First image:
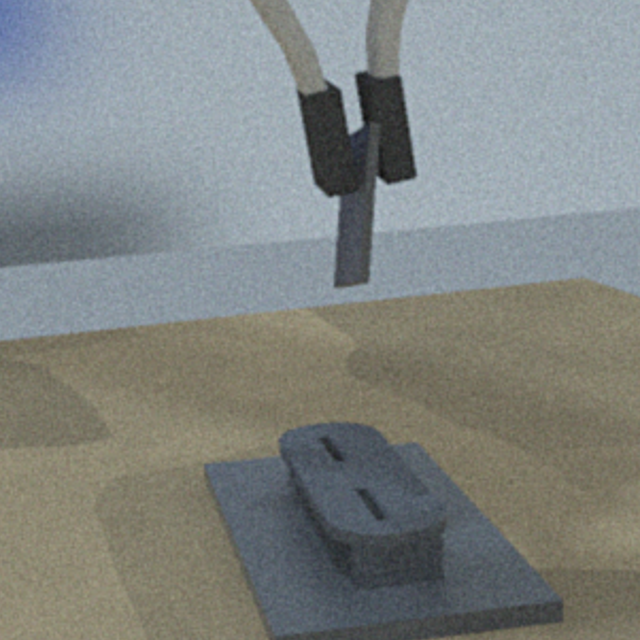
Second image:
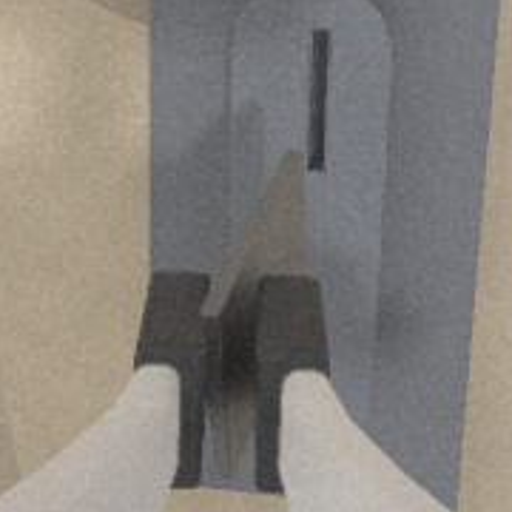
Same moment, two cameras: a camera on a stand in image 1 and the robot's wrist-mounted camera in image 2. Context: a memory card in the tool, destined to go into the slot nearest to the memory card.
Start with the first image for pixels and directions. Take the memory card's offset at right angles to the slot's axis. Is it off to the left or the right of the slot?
left

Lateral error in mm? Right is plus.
-2 mm

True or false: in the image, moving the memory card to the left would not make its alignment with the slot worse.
False

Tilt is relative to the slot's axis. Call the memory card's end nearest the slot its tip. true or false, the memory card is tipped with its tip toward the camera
true

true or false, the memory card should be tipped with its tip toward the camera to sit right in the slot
false

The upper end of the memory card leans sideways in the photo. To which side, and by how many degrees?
Right, 7°

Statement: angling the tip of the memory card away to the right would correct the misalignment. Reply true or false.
true

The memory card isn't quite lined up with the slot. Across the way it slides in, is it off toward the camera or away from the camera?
toward

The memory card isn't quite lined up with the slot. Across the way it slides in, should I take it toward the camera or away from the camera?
away

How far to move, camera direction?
1 mm away from the camera.
